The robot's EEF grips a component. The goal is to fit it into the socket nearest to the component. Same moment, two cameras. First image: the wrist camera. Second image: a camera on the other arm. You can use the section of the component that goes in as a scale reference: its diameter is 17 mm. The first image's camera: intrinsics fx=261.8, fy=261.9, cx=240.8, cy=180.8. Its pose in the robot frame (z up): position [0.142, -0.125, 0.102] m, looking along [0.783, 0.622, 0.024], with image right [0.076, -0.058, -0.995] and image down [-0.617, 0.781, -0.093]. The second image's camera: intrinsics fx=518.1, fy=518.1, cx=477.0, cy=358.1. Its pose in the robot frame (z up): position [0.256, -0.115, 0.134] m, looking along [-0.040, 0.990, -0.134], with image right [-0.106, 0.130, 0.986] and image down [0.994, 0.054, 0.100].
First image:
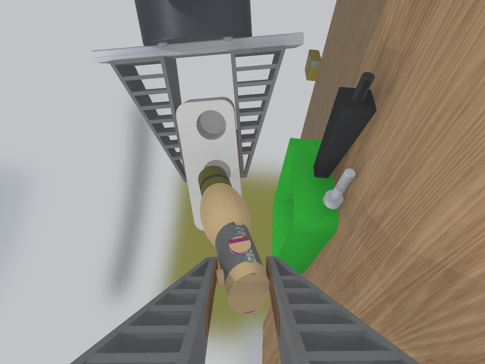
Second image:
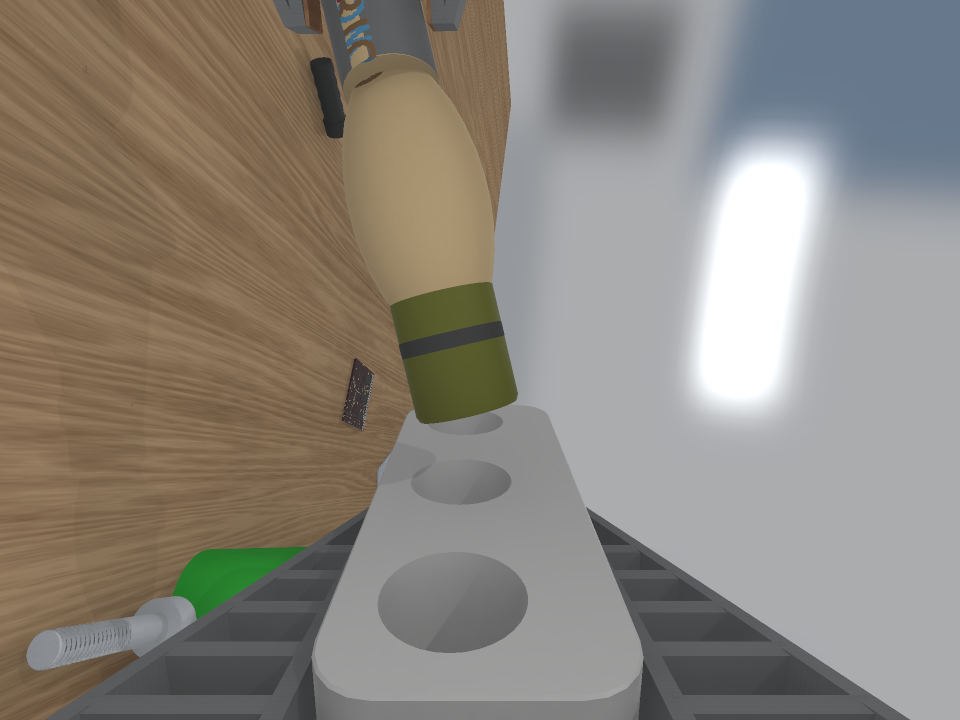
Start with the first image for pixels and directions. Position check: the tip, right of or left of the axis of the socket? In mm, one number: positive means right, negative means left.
-2.0

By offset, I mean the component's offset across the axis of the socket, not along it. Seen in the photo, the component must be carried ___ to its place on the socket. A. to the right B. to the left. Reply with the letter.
A

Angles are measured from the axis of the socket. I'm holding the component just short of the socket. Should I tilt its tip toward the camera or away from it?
Away from the camera.

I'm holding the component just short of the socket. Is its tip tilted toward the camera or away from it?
Toward the camera.

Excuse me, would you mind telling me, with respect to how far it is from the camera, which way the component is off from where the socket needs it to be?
Too near the camera

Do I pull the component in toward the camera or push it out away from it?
Push it out away from the camera, 1.8 mm.

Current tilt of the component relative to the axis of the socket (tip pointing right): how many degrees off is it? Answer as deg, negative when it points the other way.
-16

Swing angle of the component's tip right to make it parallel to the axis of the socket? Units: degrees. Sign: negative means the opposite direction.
16

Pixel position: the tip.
(212, 177)

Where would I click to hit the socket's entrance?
(217, 172)

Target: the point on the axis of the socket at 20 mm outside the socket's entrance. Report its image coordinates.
(214, 185)

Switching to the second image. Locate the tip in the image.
(468, 410)

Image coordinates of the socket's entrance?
(461, 479)

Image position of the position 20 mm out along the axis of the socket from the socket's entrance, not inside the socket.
(460, 368)

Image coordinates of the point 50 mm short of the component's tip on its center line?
(397, 108)

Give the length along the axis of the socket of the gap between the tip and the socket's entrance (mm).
13.5 mm

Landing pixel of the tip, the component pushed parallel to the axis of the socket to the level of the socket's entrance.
(468, 486)

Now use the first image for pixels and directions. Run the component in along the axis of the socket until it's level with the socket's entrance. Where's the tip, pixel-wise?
(214, 169)

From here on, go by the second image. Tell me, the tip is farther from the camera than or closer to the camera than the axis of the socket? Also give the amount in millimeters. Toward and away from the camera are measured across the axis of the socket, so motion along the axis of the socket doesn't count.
Closer, 2.3 mm

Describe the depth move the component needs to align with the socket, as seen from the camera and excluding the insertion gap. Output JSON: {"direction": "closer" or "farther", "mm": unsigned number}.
{"direction": "farther", "mm": 2.3}
